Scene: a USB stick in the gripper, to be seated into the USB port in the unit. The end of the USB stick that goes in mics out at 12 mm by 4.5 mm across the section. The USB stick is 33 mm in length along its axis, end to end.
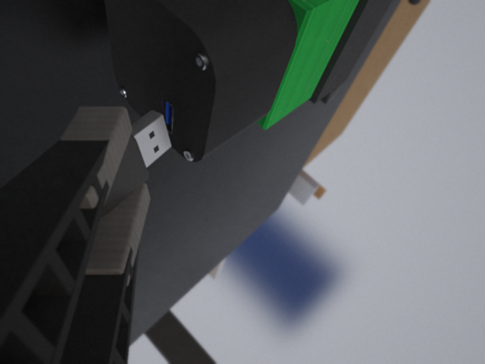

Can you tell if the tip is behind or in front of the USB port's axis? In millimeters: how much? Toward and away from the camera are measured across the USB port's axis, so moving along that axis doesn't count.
6.5 mm in front
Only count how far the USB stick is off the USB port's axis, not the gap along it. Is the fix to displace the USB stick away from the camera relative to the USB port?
Yes
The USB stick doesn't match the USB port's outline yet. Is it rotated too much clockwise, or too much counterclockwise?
It's rotated too much counterclockwise.
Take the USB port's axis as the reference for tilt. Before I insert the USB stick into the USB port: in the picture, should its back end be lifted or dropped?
Lifted
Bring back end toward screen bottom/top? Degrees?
Toward screen top, 7°
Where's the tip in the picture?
x=162, y=128
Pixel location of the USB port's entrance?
x=166, y=116
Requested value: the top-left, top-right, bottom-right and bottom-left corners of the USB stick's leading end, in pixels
x=151, y=109, x=163, y=114, x=172, y=146, x=161, y=141
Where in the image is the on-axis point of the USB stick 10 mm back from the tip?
x=137, y=148
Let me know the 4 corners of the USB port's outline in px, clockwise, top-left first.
x=162, y=97, x=172, y=107, x=171, y=133, x=161, y=124
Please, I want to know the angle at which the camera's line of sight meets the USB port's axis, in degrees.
64
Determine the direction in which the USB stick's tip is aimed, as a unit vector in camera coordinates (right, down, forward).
[0.57, -0.63, 0.53]
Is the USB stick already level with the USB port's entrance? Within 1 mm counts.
No
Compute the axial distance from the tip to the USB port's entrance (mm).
6.5
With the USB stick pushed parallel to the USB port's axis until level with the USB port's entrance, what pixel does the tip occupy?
x=179, y=118
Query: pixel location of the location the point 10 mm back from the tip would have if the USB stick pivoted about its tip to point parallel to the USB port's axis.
x=133, y=144
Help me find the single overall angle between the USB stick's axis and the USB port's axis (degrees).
8
